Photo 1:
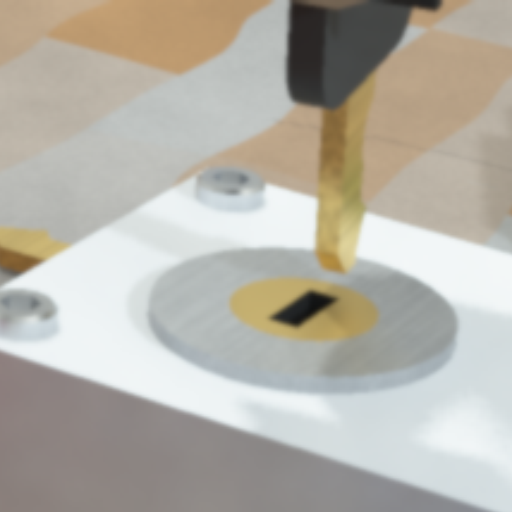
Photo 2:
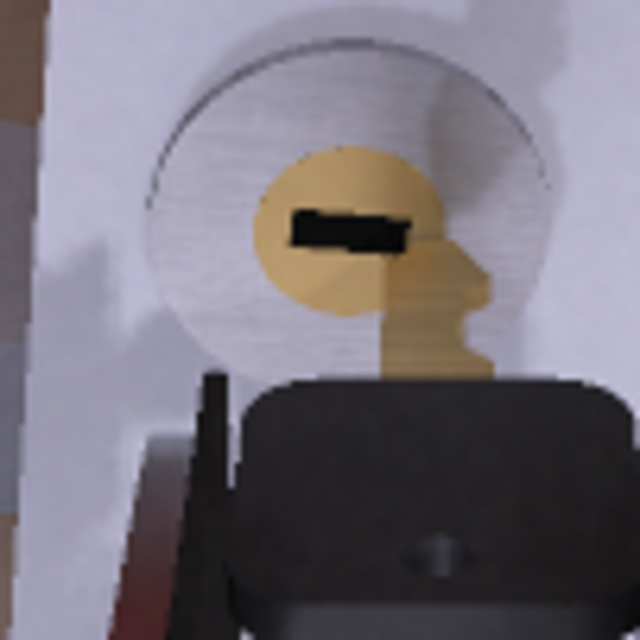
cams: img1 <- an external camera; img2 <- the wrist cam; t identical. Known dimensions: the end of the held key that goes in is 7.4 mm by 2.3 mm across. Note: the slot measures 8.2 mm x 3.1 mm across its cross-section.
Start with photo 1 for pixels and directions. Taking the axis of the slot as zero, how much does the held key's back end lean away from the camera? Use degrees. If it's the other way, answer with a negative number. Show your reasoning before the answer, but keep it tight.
If it were straight, the held key would be seen about 67° from end-on
It's seen about 64° from end-on
Its back end leans 67 - 64 = 3° nearer to the camera, so its tip points further from the camera
Answer: -3
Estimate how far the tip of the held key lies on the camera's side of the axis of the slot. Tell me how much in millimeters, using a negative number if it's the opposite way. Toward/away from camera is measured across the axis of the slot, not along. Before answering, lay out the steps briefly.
Photo 1: tip at (338, 266), slot at (303, 309)
Photo 2: tip at (438, 256), slot at (350, 232)
Let g be the gap along the axis, d the offset away from photo 1's camera, and s the offset to the right in photo 1
s ≈ 2.7 mm
In photo 1 it looks 4.1 mm out along the axis: 0.91 g + 0.41 d = 4.1
In photo 2 it looks 6.0 mm across the axis (right is positive): 0.97 d + 0.26 s = 6.0
Solving: g = 2.0 mm, d = 5.5 mm
Answer: -5.5
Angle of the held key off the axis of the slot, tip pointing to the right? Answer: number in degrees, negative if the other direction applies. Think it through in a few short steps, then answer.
Tip at (338, 266)
20 mm back along its center line: (351, 58)
If it were straight, that would be at (362, 54)
The difference has a component of 10.8 px to the left
At about 11.56 px/mm, that's 10.8 / 11.56 = 0.9 mm
Its back end leans asin(0.9 / 20) = 3° that way, so its tip points to the right
Answer: 3
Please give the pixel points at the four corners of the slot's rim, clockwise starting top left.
(266, 319), (310, 289), (340, 298), (297, 328)
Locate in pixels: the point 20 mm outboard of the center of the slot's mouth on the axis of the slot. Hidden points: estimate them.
(327, 95)
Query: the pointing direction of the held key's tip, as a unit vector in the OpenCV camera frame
[-0.02, 0.83, 0.56]
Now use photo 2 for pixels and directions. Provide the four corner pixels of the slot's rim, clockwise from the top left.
(293, 208), (411, 218), (406, 257), (288, 246)
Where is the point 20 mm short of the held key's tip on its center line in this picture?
(438, 412)
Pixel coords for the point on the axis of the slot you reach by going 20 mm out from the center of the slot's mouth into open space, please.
(360, 393)
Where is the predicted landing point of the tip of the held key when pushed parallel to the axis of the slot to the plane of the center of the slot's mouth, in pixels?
(437, 241)
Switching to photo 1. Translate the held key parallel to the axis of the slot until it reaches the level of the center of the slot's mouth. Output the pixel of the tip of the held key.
(336, 287)
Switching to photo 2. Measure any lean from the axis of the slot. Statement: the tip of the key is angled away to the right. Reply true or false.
true
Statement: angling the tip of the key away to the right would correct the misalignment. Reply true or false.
false
